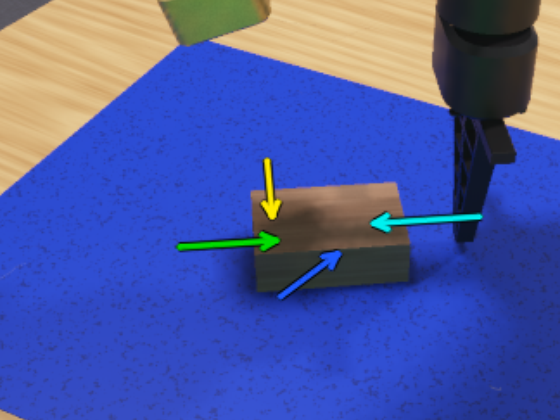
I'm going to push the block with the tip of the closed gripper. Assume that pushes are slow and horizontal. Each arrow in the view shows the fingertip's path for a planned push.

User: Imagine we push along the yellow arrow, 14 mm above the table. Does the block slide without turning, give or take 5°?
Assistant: No.
